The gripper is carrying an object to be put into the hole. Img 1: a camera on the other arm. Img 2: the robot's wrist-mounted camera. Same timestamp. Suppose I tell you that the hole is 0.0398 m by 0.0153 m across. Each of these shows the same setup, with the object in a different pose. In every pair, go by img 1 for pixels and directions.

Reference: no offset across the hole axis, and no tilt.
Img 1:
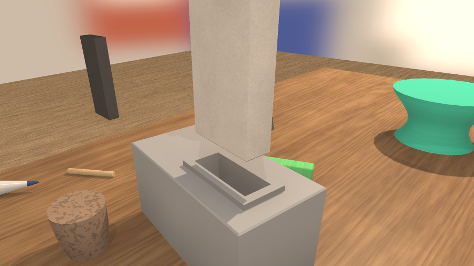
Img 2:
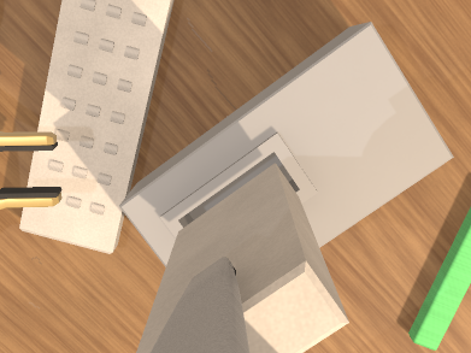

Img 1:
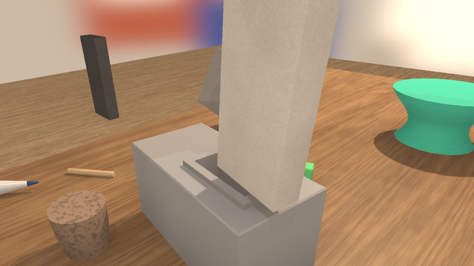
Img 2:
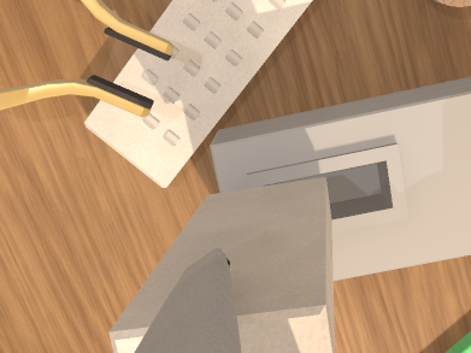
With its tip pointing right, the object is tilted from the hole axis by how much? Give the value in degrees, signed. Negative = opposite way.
-3
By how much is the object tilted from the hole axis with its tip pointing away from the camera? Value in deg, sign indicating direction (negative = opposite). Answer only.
3
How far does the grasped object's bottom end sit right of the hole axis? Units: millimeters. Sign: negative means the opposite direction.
11
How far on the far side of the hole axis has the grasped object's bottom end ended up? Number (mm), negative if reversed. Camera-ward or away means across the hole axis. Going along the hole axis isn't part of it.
-15
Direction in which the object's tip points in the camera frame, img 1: [-0.02, 0.86, 0.51]

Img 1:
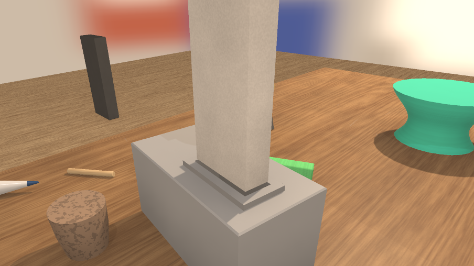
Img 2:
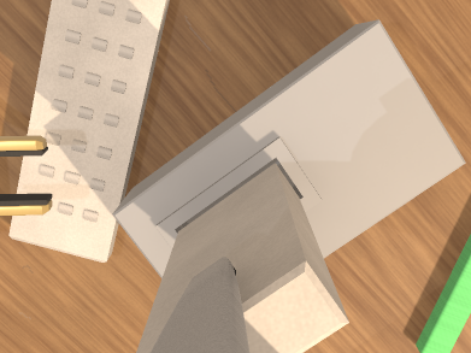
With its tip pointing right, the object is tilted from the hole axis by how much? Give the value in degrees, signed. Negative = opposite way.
0
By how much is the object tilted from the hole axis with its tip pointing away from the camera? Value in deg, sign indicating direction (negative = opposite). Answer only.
0
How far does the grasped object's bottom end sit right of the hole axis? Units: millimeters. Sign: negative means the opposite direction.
0
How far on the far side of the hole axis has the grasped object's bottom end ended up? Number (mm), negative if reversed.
0
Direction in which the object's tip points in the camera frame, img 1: [0.03, 0.89, 0.46]

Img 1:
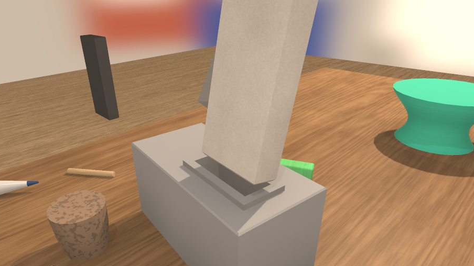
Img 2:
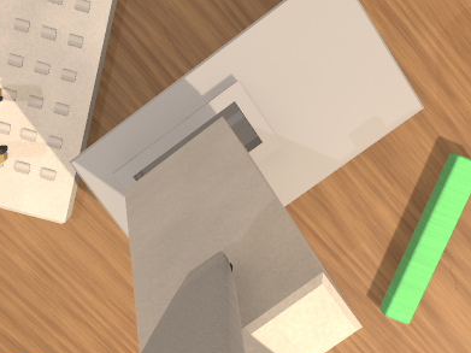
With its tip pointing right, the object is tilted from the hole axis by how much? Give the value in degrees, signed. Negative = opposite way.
-9
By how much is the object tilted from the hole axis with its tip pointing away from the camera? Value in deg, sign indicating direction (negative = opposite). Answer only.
-7
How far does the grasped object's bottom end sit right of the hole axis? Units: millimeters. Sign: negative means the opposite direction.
3
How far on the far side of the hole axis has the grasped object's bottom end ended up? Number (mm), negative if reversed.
-4
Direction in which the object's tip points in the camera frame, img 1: [-0.14, 0.93, 0.35]
